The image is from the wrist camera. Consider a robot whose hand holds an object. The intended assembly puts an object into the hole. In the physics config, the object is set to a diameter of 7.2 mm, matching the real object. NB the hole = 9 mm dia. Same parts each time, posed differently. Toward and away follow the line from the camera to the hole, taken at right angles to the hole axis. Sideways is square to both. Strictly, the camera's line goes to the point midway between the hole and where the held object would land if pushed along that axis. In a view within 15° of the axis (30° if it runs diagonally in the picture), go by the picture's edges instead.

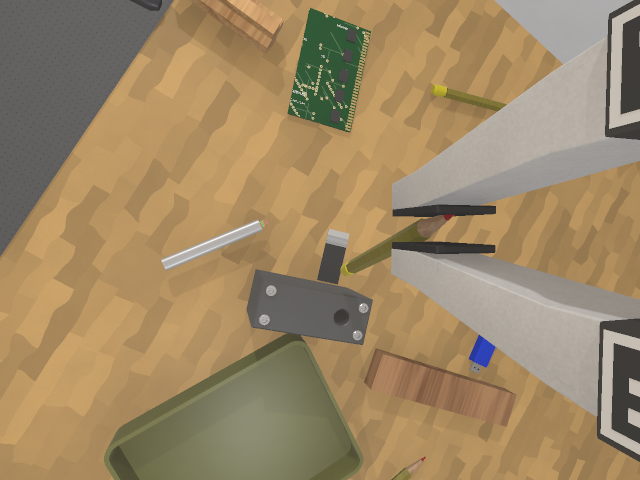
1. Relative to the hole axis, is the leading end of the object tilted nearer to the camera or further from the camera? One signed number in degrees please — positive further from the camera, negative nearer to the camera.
8
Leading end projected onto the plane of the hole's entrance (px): x=344, y=269
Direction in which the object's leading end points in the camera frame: [-0.24, 0.24, 0.94]
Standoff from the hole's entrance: 2.3 mm

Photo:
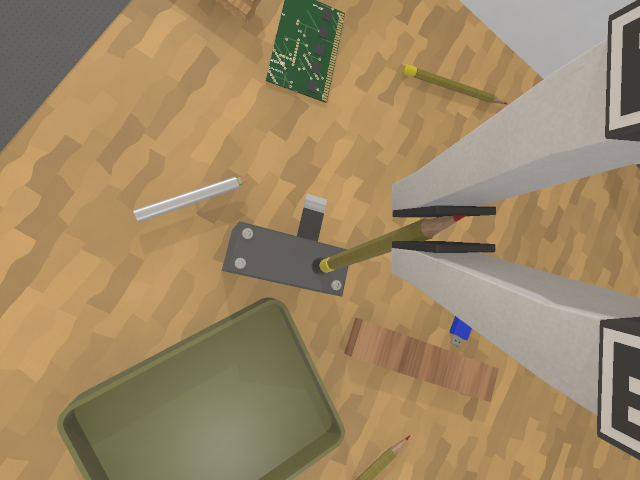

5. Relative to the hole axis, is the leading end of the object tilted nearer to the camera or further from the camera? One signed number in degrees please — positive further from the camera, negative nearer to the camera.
-5

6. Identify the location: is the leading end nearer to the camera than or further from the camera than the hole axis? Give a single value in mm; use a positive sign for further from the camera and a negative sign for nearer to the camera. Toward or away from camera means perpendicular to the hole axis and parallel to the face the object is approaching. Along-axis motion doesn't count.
1.7
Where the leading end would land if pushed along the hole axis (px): x=323, y=266
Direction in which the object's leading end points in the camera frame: [-0.40, 0.22, 0.89]
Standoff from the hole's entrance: 2.8 mm

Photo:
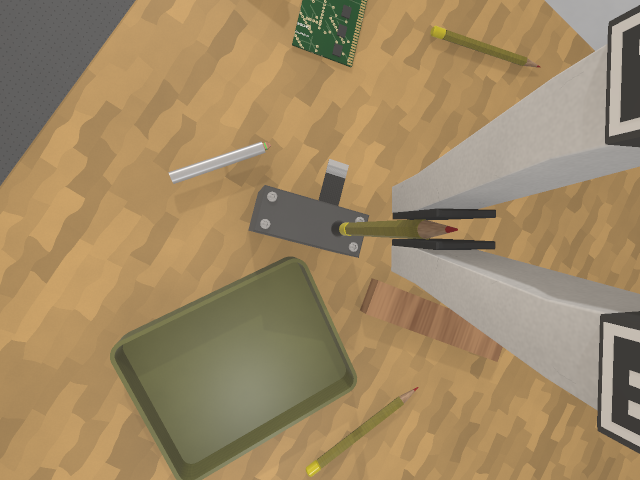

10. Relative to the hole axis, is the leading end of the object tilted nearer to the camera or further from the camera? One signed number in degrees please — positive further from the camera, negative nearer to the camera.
0

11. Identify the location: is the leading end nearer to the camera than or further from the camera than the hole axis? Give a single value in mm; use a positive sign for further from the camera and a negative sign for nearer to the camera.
0.0
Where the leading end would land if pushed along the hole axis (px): x=339, y=229
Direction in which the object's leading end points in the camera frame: [-0.25, -0.03, 0.97]
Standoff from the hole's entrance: 10.5 mm

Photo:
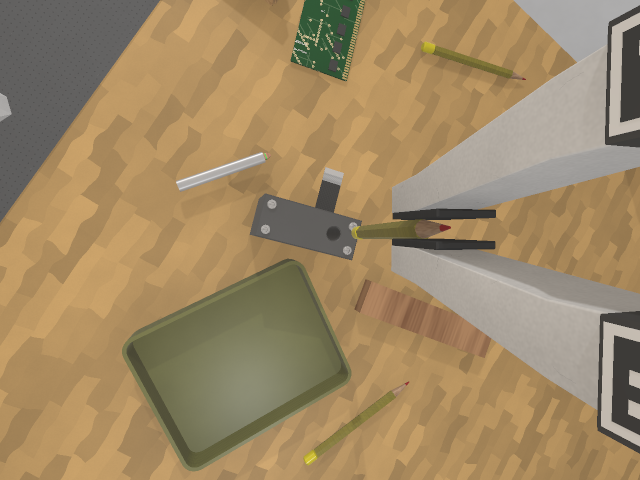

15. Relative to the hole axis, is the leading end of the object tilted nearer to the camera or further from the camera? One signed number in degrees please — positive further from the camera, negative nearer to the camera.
5

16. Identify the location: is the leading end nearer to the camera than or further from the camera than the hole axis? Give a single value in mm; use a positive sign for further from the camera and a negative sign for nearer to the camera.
5.3
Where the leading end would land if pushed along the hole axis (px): x=341, y=232
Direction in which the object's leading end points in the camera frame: [-0.16, 0.00, 0.99]
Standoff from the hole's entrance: 27.8 mm
